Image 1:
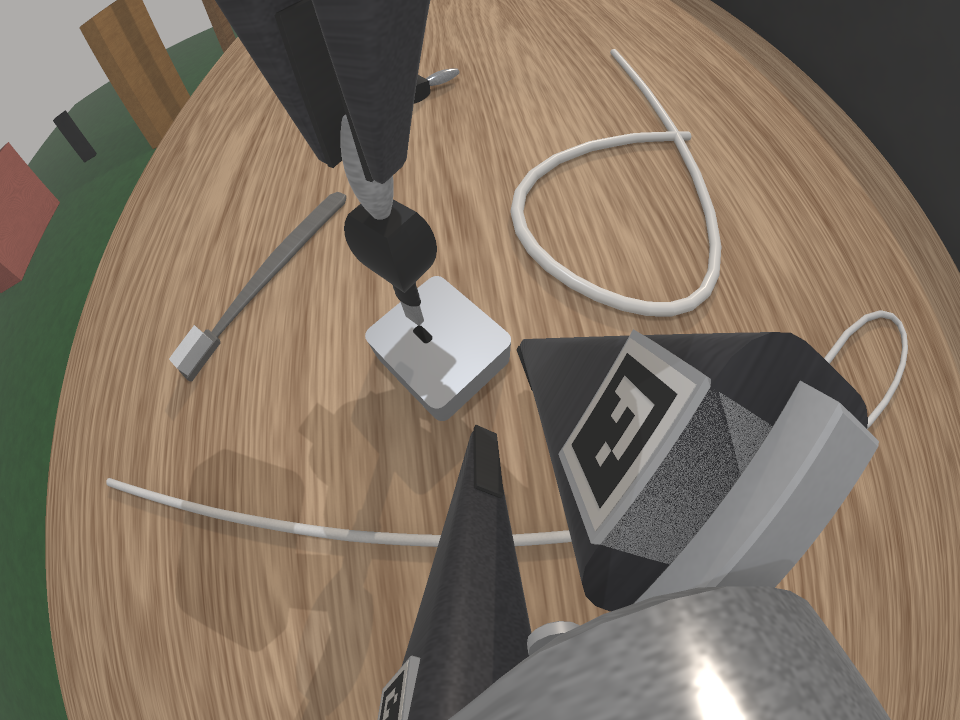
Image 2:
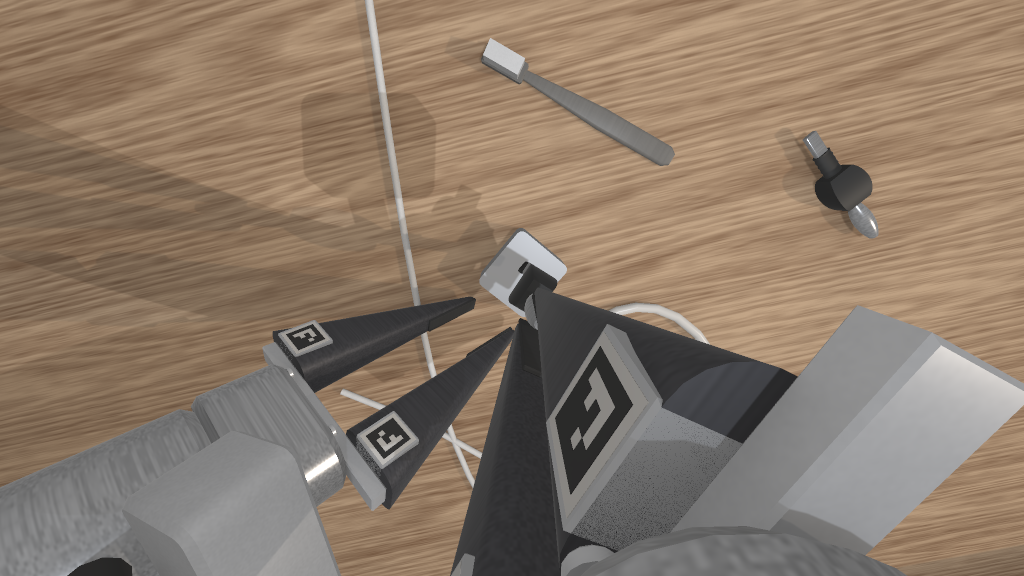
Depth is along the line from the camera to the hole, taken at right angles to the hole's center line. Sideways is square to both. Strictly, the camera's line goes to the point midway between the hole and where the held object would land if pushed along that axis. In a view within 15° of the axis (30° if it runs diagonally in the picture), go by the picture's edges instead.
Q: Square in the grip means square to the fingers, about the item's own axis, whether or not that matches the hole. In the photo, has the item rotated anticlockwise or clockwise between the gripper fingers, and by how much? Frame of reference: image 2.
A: It has rotated 6° clockwise between the fingers.
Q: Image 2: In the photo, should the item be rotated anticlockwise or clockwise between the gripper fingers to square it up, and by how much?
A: It should be rotated 6° anticlockwise between the fingers.
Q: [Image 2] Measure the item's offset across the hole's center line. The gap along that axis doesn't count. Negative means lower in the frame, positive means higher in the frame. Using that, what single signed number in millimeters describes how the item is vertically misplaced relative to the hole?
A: +1.7 mm
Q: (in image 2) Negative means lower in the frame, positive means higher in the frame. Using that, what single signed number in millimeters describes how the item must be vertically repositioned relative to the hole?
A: -1.7 mm
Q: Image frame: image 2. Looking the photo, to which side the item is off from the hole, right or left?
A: Right
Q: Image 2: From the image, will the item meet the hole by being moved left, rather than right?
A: Yes
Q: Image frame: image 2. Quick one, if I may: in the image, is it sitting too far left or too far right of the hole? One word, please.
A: right
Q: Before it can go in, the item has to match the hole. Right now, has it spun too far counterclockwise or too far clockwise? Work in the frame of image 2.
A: counterclockwise
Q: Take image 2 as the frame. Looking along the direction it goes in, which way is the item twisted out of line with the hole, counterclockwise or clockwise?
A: It's twisted 7° counterclockwise out of line.
